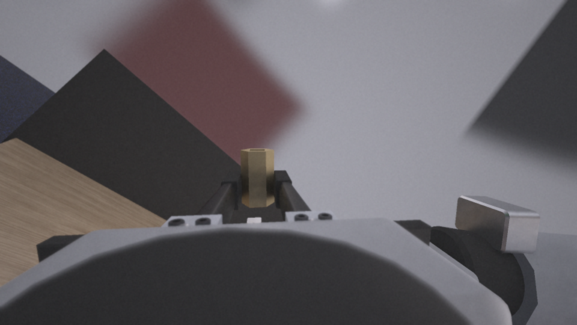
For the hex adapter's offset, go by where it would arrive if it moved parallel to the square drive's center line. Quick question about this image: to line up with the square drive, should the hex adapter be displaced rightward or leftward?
It should be displaced leftward.
